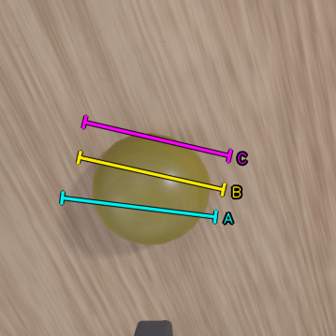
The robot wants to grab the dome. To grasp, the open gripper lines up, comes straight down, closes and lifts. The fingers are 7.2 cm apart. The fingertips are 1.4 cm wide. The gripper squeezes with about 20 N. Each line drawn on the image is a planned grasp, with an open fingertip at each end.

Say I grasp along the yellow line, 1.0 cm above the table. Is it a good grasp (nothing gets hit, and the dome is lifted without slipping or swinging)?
Yes.
